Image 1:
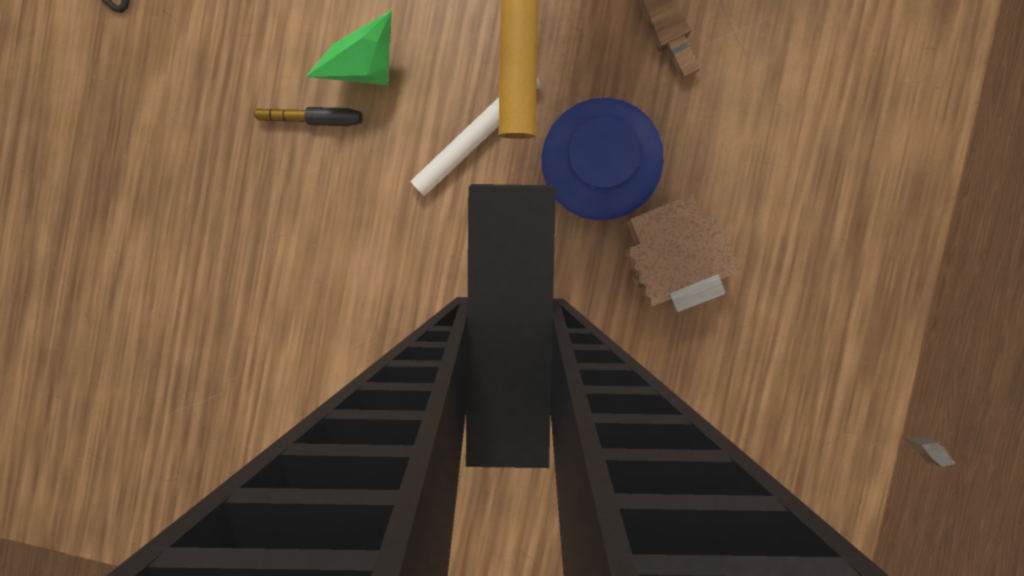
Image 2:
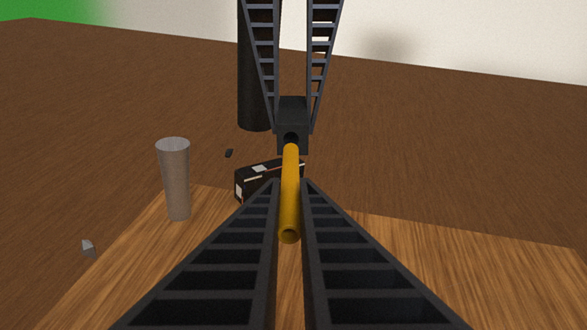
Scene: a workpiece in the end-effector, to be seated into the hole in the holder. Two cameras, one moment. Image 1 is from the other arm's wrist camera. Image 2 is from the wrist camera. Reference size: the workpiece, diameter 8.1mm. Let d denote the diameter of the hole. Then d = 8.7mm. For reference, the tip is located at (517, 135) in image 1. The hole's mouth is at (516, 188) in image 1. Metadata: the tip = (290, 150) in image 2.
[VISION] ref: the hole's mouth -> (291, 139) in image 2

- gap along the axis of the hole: 11 mm
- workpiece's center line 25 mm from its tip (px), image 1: (519, 16)
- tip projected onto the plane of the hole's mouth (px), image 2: (291, 142)
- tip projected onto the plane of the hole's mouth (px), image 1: (516, 188)
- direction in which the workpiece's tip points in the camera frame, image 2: [0.00, -0.45, 0.89]
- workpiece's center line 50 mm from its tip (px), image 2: (289, 199)
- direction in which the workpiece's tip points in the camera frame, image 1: [-0.02, 1.00, 0.10]

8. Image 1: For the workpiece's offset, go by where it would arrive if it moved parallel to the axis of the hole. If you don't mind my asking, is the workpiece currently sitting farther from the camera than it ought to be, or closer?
farther

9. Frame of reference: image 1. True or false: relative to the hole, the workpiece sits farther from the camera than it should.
True
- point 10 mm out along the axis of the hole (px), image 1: (516, 140)
